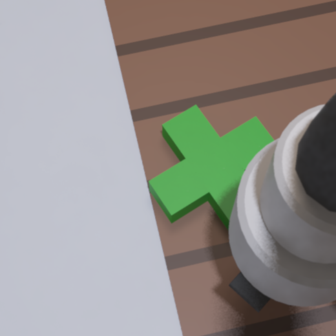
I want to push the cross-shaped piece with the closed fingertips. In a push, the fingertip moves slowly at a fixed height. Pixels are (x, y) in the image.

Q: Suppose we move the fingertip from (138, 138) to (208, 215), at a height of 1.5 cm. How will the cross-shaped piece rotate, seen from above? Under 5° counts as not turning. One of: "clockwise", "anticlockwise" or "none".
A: anticlockwise
